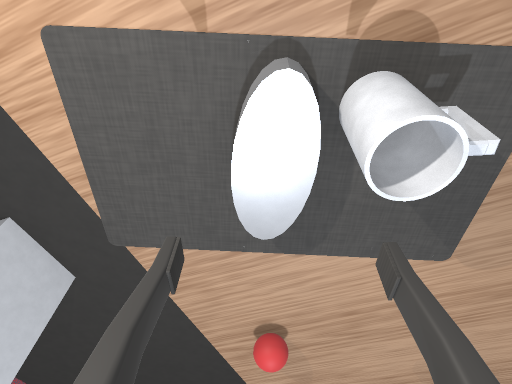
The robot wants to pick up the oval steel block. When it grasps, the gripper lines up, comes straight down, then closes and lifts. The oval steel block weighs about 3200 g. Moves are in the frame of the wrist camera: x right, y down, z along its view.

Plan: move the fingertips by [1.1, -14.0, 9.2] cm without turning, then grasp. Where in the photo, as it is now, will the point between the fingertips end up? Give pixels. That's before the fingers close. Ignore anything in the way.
[285, 55]

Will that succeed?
No

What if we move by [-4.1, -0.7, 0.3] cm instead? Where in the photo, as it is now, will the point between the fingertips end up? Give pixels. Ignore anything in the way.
[201, 236]

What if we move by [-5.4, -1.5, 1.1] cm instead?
[180, 219]
